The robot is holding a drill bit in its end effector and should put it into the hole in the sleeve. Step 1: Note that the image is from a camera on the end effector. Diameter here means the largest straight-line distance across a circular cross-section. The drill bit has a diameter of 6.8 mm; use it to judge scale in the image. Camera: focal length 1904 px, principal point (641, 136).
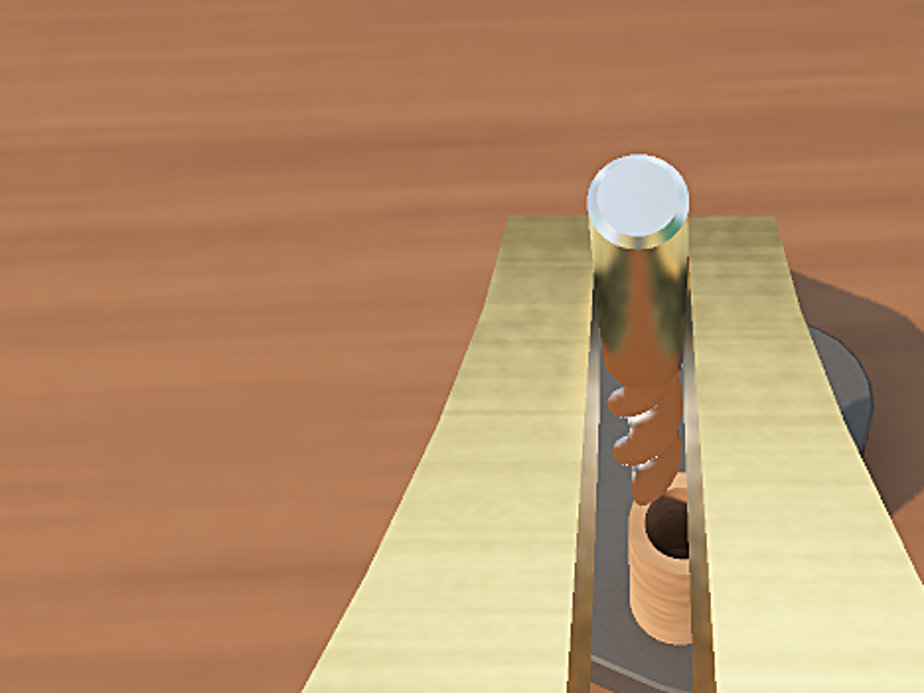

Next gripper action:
Swing the drill bit's rear end 10° further from the camera, pivoting on its bottom. Move the drill bit 4.0 mm to the right and 4.2 mm further from the camera. Then push it straight in.
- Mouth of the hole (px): (682, 523)
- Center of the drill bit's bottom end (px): (647, 474)
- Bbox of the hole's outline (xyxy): [644, 487, 721, 559]
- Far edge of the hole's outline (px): (683, 487)
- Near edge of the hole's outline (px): (681, 559)
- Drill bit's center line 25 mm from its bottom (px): (645, 407)
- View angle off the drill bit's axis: 14°
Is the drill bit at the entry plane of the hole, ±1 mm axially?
No
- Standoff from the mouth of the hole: 22.9 mm
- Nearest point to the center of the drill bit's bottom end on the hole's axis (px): (687, 438)
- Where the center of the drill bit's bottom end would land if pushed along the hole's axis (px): (646, 556)
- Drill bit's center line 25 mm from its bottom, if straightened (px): (648, 363)
